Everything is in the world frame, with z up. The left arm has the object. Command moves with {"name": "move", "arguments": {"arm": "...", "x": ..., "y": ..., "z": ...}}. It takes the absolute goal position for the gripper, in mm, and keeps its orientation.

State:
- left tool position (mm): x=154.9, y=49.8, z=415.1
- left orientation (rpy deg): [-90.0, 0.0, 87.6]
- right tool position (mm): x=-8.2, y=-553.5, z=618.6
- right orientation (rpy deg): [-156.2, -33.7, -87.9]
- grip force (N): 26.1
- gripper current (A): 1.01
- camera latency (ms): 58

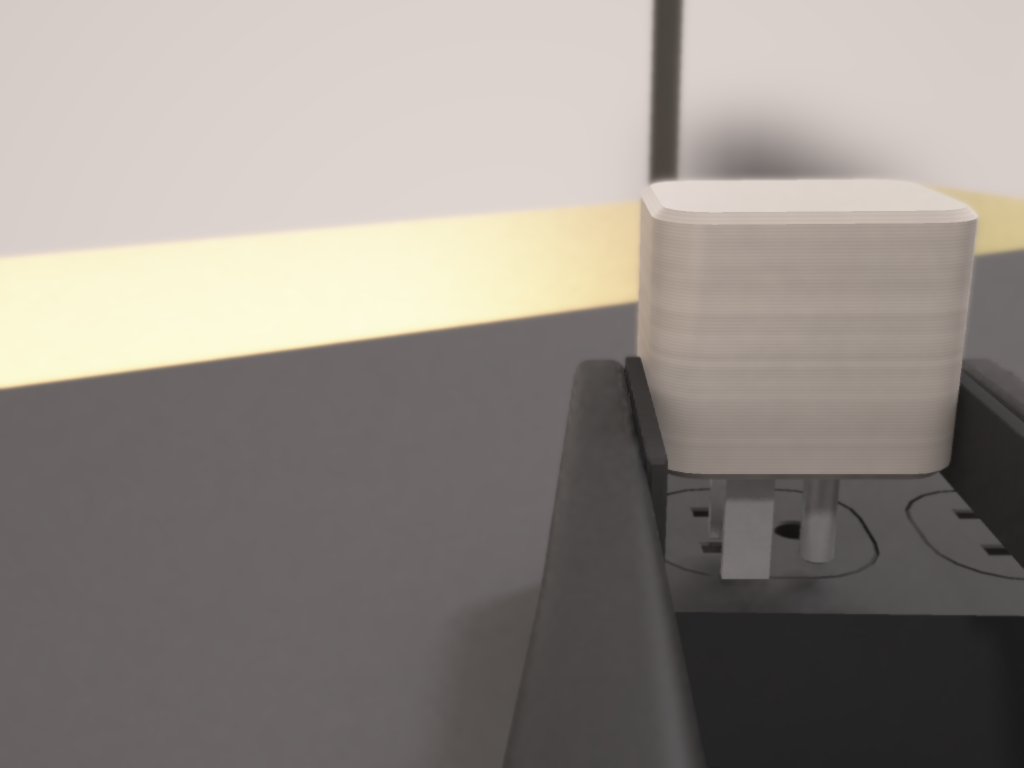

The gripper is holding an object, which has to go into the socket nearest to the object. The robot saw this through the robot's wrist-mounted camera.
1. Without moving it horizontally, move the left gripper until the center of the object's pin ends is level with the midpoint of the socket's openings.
{"name": "move", "arguments": {"arm": "left", "x": 154.9, "y": 49.8, "z": 412.8}}
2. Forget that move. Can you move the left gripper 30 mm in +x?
{"name": "move", "arguments": {"arm": "left", "x": 184.9, "y": 49.8, "z": 415.1}}
